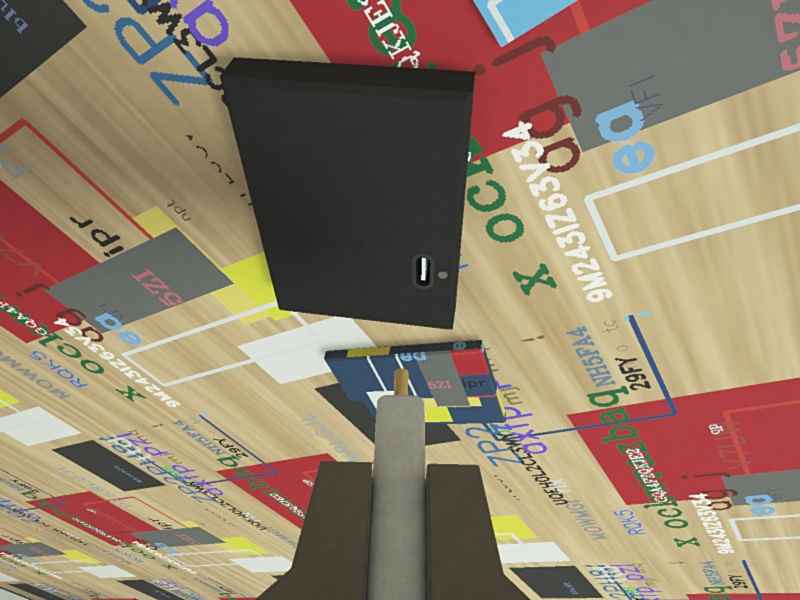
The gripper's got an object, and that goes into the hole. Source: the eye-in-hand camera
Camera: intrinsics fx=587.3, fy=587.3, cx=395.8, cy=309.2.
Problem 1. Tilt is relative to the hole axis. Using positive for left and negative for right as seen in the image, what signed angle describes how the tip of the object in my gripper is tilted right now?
8°
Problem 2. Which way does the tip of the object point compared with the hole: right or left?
Left
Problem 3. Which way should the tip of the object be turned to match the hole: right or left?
Right
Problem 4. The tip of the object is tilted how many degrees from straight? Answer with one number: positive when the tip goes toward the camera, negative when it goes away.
-4°
